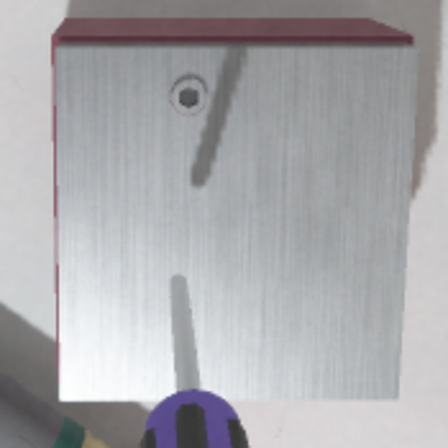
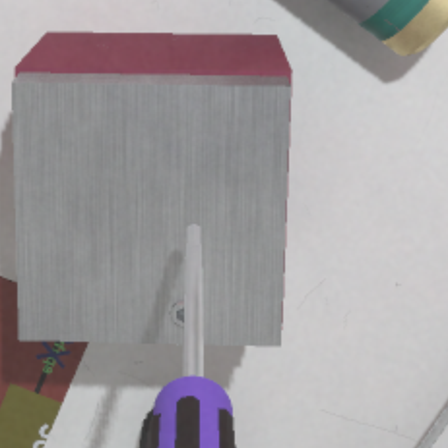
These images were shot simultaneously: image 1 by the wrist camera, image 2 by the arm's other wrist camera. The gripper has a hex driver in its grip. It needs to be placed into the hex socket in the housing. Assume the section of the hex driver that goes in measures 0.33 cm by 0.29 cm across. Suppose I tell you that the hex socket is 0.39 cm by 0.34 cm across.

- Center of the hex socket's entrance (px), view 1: [189, 97]
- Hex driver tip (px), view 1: [178, 282]
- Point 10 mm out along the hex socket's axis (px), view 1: [191, 104]
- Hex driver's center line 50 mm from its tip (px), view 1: [186, 368]
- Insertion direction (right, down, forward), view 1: [0.00, -0.30, 0.96]
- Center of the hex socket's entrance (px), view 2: [183, 315]
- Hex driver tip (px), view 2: [194, 230]
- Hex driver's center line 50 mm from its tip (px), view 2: [193, 329]
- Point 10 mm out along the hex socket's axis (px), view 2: [183, 332]
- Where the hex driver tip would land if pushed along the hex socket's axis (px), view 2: [194, 202]
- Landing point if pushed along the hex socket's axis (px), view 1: [175, 257]

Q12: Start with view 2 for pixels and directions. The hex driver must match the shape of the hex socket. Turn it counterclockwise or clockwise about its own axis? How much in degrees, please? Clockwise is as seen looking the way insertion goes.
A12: Can't tell exactly from this view: somewhere between 19 deg clockwise and 14 deg counterclockwise. I'd look again from closer, or from another side.

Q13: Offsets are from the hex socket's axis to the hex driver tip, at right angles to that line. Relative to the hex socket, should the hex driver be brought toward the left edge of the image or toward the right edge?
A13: It should be brought toward the left edge.

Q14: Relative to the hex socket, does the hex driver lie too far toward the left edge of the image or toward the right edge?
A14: It lies too far toward the right edge.

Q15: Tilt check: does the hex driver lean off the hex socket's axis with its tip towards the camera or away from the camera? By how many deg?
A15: 0 deg

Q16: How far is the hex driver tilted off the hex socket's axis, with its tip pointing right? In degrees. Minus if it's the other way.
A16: 0

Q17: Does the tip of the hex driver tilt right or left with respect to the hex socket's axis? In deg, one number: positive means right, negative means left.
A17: 0

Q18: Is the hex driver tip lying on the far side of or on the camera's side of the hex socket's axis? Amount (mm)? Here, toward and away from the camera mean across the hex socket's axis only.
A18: Camera's side, 29.1 mm

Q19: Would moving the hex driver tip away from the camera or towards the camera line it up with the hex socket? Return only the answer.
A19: Away
